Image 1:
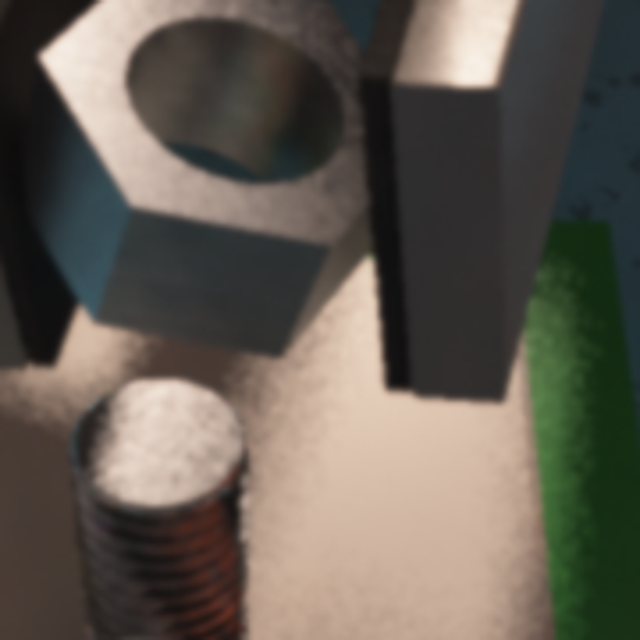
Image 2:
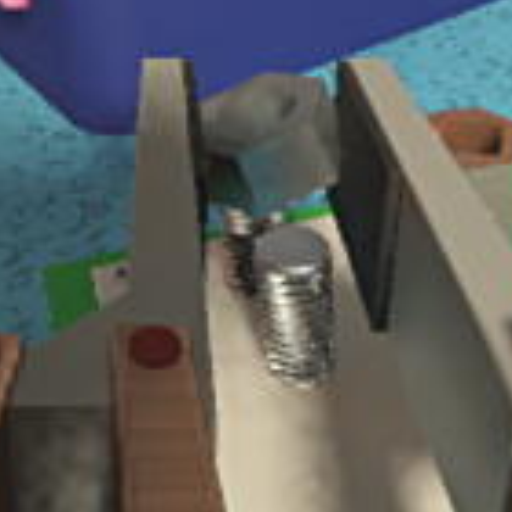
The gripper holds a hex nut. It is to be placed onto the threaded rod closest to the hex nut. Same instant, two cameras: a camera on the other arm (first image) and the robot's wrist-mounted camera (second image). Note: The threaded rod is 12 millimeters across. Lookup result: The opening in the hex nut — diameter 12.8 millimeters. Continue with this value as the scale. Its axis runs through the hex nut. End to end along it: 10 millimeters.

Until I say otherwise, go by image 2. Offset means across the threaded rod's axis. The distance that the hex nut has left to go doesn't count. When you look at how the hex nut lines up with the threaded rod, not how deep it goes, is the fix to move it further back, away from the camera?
Yes

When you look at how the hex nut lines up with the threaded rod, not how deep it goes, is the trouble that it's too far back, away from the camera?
No

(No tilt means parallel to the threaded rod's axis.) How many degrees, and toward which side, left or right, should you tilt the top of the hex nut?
16 degrees, right

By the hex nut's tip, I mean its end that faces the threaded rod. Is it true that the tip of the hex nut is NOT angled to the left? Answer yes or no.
yes

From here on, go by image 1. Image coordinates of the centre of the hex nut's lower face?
(191, 222)

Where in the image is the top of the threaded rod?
(158, 440)

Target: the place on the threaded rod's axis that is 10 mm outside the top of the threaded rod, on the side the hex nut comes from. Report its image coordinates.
(153, 330)

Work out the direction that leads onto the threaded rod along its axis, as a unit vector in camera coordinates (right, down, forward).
[0.01, 0.59, 0.81]

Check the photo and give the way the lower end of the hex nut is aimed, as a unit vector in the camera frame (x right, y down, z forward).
[-0.25, 0.51, 0.82]

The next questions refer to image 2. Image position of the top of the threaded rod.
(292, 246)

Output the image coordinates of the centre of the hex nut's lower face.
(277, 170)

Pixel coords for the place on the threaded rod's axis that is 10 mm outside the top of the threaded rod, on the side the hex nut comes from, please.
(288, 190)

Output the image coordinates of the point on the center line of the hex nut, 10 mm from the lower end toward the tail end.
(253, 112)

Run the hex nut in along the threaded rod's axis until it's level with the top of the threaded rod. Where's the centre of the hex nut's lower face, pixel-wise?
(284, 262)

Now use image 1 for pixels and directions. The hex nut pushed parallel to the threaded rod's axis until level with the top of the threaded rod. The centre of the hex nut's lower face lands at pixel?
(196, 404)

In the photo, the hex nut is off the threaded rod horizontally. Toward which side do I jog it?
The left side

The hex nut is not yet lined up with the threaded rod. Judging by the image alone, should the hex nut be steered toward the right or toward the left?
Toward the left
